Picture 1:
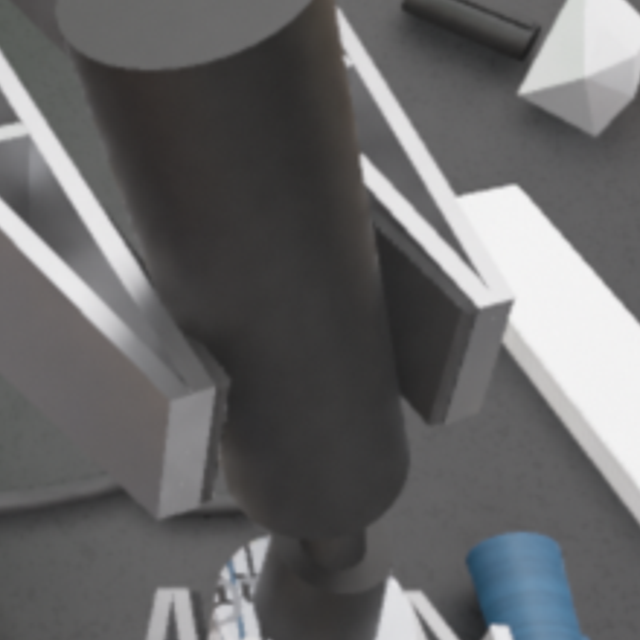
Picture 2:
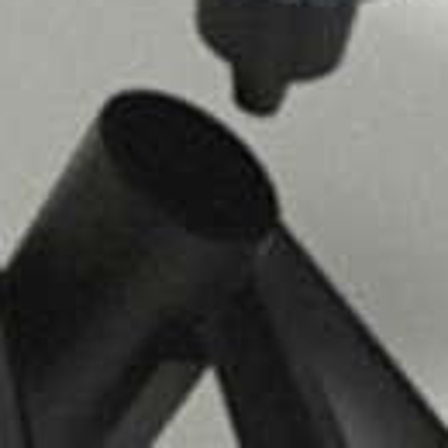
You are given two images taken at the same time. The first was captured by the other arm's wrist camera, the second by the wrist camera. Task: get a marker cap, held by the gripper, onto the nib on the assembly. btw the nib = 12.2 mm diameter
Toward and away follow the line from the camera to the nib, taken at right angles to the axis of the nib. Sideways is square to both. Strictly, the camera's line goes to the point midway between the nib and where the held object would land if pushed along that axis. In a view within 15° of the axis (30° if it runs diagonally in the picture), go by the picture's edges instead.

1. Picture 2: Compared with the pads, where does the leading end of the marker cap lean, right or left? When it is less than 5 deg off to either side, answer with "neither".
Right
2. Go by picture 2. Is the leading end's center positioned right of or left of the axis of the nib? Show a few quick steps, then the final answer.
Leading end at (190, 161), nib at (255, 101)
Gap along the axis ≈ 6.3 mm
Pushed straight on, it lands at (200, 102)
Its miss has a component of 54.6 px left
Scale that way ≈ 13.85 px/mm
Offset = 54.6 / 13.85 = 3.9 mm
Final answer: Left
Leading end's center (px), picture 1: (313, 456)
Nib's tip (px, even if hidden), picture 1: (345, 491)
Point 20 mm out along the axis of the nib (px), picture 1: (386, 326)
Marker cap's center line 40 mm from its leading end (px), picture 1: (224, 117)
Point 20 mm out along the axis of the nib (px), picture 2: (222, 279)
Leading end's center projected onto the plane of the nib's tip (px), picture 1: (303, 505)
